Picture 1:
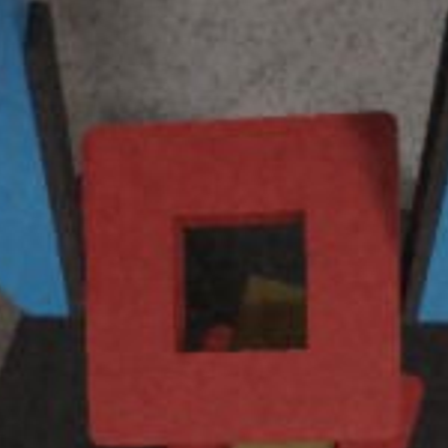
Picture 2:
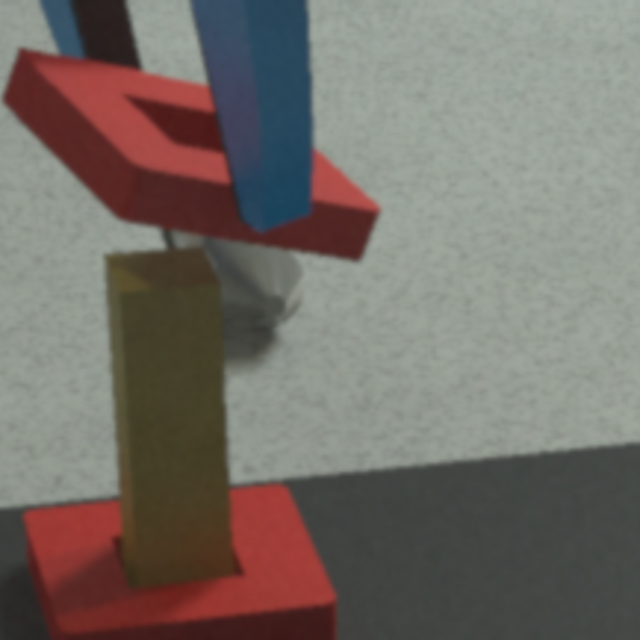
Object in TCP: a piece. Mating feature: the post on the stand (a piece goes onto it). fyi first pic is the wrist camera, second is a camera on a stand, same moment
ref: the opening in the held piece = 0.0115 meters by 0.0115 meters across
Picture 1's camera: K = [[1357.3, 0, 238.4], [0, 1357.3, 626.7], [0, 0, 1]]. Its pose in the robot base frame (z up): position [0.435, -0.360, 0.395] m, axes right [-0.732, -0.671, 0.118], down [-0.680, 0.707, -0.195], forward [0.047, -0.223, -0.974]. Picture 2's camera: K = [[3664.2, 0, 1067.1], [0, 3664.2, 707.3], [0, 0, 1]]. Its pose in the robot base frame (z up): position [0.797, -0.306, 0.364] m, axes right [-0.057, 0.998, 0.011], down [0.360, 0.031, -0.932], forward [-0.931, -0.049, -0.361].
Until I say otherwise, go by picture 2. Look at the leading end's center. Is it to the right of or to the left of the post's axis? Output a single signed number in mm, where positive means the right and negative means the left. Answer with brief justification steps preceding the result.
Leading end at [181, 182], post at [161, 268]
Gap along the axis ≈ 9.8 mm
Pushed straight on, it lands at [186, 278]
Its miss has a component of 24.1 px to the right
Scale that way ≈ 10.66 px/mm
Offset = 24.1 / 10.66 = 2.3 mm
Final answer: 2.3

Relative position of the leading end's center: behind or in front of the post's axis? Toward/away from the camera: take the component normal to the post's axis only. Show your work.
Picture 2: leading end at [181, 182], post at [161, 268]
Picture 1: leading end at [248, 291], post at [284, 330]
Let g be the gap along the axis, d the offset away from picture 2's camera, and s the offset to the right in picture 2
s ≈ 2.3 mm
In picture 2 it looks 8.1 mm out along the axis: 0.92 g + 0.4 d = 8.1
In picture 1 it looks -3.1 mm across the axis (right is positive): 0.9 d - 0.44 s = -3.1
Solving: g = 9.8 mm, d = -2.3 mm
Final answer: In front

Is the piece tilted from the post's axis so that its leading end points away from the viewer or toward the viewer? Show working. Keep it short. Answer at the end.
If it were straight, the piece would be seen about 68° from end-on
It's seen about 73° from end-on
Its back end leans 73 - 68 = 5° away from the viewer, so its leading end points toward the viewer
Final answer: Toward

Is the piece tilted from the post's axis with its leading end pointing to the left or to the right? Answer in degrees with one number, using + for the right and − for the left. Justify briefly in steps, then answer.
Leading end at [181, 182]
10 mm back along its center line: [216, 86]
If it were straight, that would be at [176, 82]
The difference has a component of 39.5 px to the right
At about 10.95 px/mm, that's 39.5 / 10.95 = 3.6 mm
Its back end leans asin(3.6 / 10) = 21° that way, so its leading end points to the left
Final answer: -21

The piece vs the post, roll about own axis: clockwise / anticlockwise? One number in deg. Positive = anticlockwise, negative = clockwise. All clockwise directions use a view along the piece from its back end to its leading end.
16
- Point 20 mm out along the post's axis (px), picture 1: [282, 219]
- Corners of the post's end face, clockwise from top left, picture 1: [251, 274], [345, 299], [317, 387], [221, 361]
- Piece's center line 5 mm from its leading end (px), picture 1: [240, 283]
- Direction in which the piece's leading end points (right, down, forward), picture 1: [0.14, -0.12, 0.98]
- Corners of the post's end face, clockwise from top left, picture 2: [103, 253], [202, 245], [220, 284], [119, 292]
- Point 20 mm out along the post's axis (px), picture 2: [150, 72]
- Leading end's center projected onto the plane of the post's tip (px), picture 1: [251, 340]

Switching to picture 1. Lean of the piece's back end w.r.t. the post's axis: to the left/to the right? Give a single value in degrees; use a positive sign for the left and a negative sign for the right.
6

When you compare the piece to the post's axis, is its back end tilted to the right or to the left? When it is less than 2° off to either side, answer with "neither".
Left
